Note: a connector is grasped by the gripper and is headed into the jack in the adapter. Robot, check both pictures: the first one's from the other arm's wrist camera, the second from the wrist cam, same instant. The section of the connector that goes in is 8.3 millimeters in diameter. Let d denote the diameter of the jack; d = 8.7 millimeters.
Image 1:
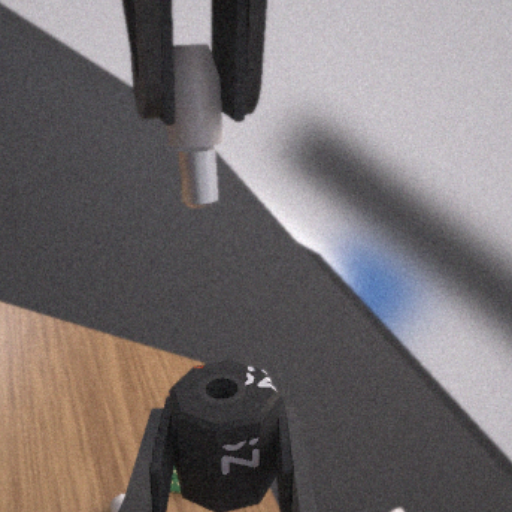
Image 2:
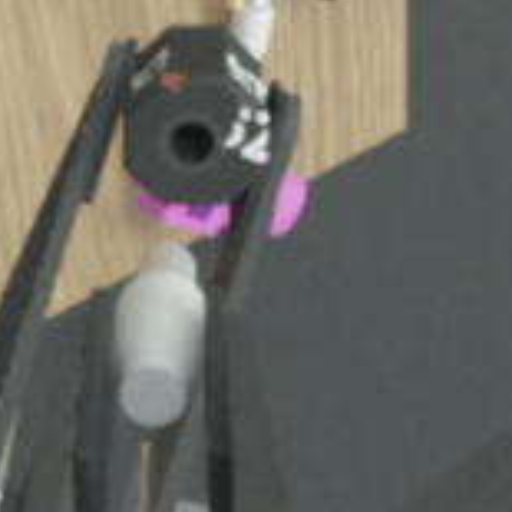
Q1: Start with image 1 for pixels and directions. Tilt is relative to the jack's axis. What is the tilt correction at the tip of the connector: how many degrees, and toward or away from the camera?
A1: 4° away from the camera

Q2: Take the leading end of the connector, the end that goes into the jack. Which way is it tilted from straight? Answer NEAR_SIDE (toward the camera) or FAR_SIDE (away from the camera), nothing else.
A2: NEAR_SIDE

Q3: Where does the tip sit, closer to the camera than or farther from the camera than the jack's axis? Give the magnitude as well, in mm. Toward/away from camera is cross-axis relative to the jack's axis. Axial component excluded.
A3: Farther, 3.1 mm

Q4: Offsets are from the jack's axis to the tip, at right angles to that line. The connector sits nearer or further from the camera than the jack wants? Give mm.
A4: Further, 3.1 mm.

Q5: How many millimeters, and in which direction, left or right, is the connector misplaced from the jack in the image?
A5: 3.7 mm, left

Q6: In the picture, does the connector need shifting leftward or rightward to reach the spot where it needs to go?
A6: It needs shifting rightward.
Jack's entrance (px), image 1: x=221, y=388
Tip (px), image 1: x=200, y=204
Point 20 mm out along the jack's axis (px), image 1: x=219, y=322
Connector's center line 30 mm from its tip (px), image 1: x=190, y=65
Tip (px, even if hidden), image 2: x=166, y=264
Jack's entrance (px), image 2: x=191, y=143
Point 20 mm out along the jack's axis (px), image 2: x=189, y=193
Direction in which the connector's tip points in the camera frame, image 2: [0.05, -0.25, 0.97]
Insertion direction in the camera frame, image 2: [0.04, -0.32, 0.95]
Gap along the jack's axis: 49.7 mm
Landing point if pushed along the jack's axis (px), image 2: x=176, y=124
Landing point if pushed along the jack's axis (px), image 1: x=207, y=382

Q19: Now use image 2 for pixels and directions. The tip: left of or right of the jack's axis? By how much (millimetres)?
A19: Left, 3.0 mm

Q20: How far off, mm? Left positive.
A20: 3.0 mm
